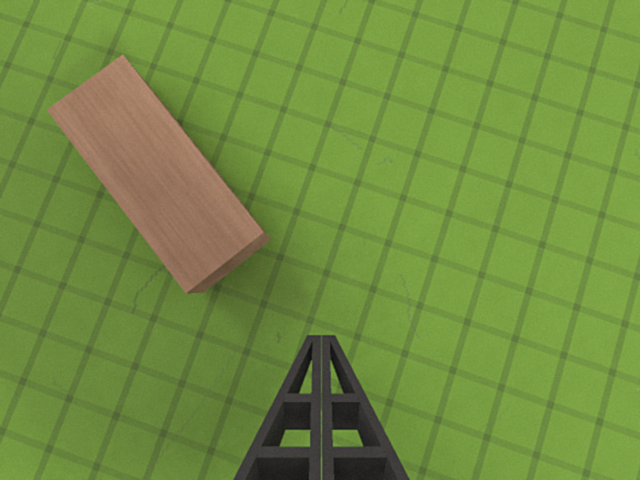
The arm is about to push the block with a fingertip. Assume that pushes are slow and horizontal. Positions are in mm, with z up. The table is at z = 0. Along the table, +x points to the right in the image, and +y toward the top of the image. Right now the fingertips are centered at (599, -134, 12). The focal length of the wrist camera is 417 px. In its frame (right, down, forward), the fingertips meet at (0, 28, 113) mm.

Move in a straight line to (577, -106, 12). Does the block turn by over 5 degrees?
No.

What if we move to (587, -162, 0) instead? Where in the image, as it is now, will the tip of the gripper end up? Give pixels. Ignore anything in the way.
(279, 433)

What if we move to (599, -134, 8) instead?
(318, 340)

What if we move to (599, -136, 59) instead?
(321, 390)

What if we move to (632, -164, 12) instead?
(445, 456)

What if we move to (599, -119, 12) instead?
(321, 284)

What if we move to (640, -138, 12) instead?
(471, 355)
